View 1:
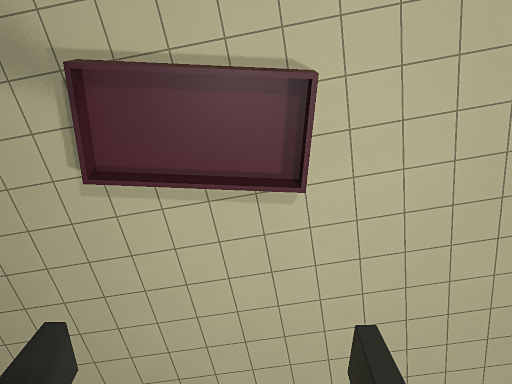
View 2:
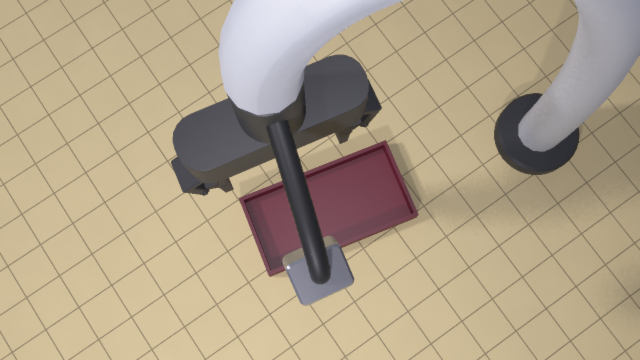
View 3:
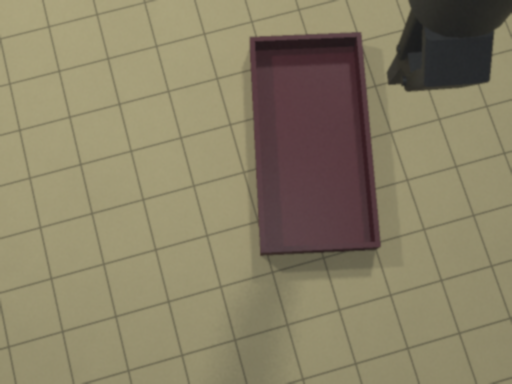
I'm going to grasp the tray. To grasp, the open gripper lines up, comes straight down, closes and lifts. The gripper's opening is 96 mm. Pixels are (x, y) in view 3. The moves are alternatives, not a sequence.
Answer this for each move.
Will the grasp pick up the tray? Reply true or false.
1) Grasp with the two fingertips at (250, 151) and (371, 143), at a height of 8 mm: true
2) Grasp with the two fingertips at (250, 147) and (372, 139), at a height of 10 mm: true
